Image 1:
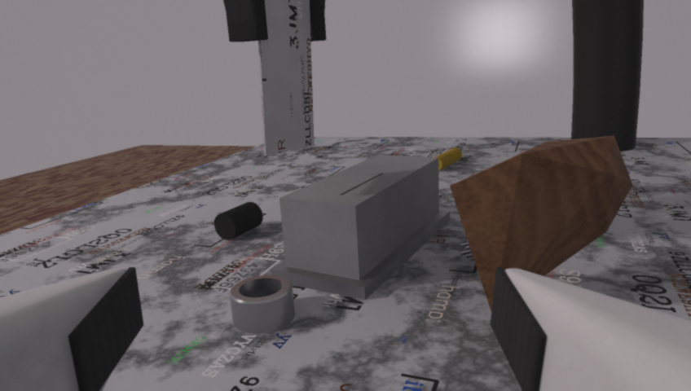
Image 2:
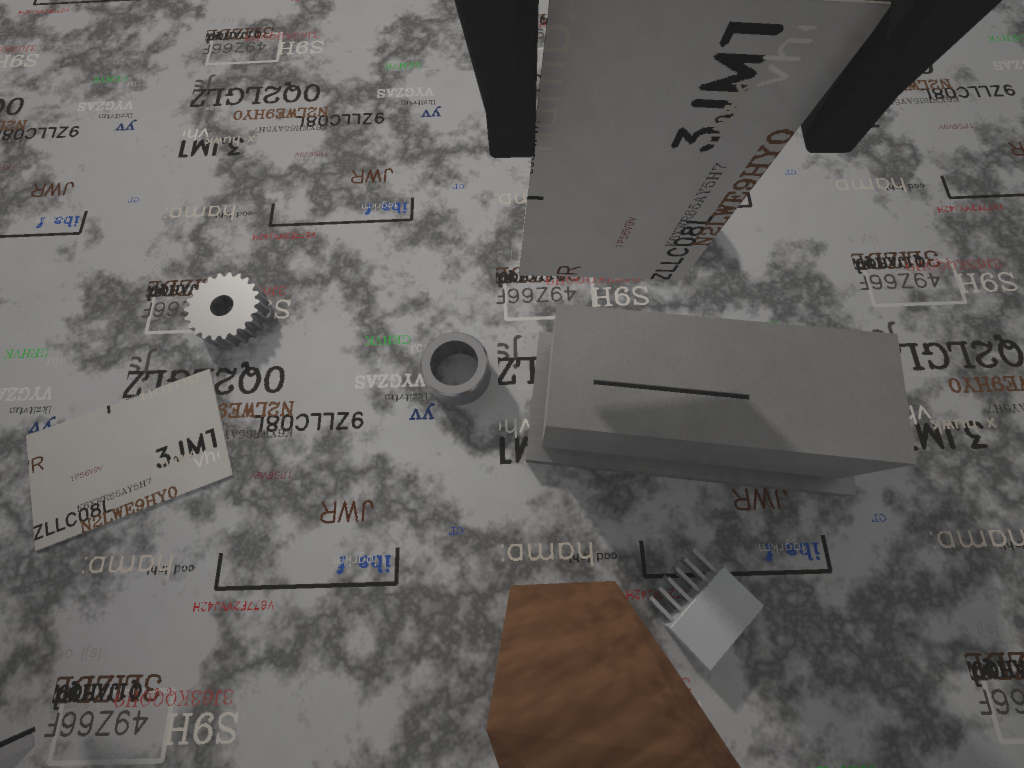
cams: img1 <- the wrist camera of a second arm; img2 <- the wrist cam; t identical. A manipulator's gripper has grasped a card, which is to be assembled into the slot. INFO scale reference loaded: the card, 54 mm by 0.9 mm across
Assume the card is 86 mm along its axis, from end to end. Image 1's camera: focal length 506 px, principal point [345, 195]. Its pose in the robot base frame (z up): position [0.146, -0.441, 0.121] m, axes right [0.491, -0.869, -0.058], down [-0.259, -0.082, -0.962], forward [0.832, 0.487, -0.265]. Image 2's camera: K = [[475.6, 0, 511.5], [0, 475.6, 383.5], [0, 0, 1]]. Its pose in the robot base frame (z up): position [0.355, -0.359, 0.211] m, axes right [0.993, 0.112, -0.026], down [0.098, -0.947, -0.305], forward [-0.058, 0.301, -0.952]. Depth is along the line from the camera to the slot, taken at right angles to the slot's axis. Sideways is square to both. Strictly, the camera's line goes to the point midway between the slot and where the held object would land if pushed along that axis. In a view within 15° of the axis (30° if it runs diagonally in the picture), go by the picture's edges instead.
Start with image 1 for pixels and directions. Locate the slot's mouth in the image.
[363, 183]

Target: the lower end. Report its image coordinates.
[291, 149]

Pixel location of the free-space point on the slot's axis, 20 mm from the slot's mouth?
[361, 149]

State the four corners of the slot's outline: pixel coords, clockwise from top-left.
[339, 194], [381, 173], [383, 173], [342, 194]

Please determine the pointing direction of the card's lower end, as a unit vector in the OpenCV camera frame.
[0.02, 0.98, 0.21]

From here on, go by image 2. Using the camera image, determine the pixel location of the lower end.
[600, 276]

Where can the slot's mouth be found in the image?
[671, 389]

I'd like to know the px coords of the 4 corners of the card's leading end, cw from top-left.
[522, 273], [677, 277], [677, 280], [522, 275]

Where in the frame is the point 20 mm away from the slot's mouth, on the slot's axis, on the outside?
[689, 370]

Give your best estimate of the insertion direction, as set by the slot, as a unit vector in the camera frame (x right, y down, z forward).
[0.03, 0.31, 0.95]

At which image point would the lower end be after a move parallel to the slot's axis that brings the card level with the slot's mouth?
[590, 310]

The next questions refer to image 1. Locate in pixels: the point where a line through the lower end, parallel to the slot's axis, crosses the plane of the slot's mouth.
[295, 192]

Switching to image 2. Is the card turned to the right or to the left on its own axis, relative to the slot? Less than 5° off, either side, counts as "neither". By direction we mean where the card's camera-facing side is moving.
Right

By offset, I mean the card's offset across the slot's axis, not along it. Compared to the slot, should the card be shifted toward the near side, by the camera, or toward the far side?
Toward the near side, 13 mm.

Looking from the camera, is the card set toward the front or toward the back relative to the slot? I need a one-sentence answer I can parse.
It is set toward the back.

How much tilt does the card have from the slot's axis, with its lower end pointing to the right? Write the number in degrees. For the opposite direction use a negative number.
-4

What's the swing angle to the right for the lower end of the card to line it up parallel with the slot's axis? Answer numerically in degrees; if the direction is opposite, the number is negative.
4

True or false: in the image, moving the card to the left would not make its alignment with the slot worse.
False

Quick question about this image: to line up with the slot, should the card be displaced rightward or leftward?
It should be displaced rightward.

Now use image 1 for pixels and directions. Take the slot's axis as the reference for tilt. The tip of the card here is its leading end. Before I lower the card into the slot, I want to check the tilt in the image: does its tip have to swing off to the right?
Yes

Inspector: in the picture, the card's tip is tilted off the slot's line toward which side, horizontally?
Left
